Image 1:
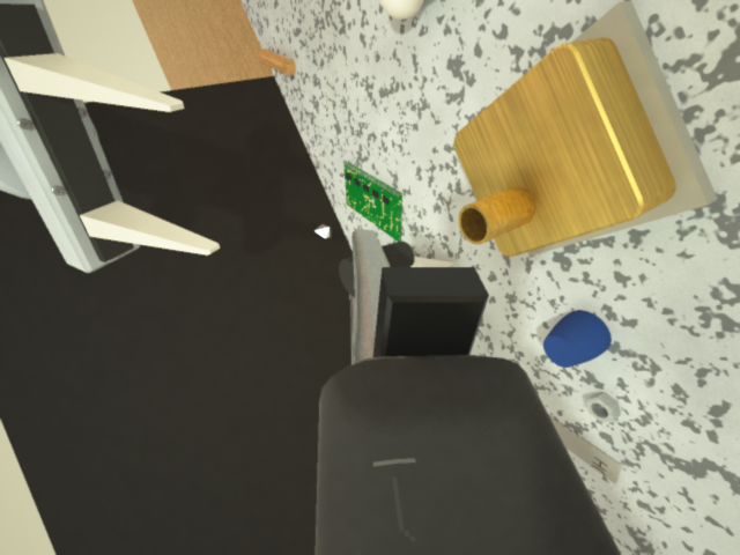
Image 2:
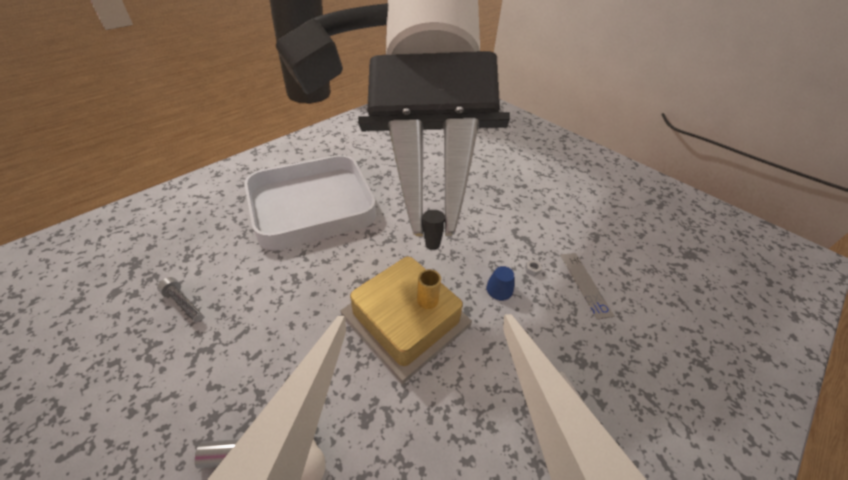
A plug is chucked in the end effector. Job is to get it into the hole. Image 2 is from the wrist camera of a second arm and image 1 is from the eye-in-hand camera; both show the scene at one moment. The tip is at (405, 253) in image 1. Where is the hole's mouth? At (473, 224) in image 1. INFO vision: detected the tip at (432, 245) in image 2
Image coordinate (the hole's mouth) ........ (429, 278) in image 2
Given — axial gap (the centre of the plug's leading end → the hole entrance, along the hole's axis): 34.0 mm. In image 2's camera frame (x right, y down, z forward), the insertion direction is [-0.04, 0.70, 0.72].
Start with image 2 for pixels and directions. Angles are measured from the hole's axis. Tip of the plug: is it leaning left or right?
Right.
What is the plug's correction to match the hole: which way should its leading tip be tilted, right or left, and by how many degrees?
Left, 2 degrees
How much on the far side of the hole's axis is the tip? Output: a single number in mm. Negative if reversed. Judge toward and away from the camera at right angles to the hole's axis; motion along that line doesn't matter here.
+0.2
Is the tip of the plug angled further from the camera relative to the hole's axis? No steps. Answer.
no
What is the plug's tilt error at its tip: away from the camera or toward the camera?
The tip is off by 5° toward the camera.
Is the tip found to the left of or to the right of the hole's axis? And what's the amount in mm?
0.0 mm
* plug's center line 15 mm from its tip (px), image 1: (372, 269)
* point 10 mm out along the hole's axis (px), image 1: (454, 232)
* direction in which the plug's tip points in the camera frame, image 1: [0.78, -0.38, 0.50]
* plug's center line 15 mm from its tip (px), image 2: (433, 227)
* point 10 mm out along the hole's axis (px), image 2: (430, 269)
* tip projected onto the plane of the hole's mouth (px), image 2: (429, 277)
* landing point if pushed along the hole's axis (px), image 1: (473, 225)
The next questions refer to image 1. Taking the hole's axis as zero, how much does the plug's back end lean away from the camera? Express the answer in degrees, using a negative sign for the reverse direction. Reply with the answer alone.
-5
